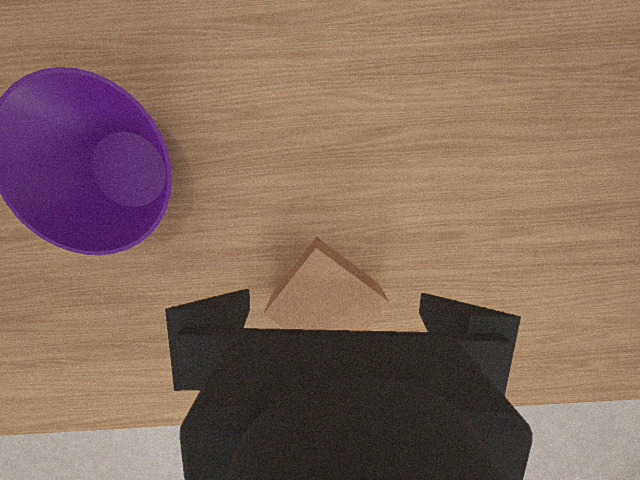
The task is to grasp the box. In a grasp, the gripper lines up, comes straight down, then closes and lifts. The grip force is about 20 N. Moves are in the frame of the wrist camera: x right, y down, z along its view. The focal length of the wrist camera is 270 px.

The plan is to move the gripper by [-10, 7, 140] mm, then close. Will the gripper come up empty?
Yes.
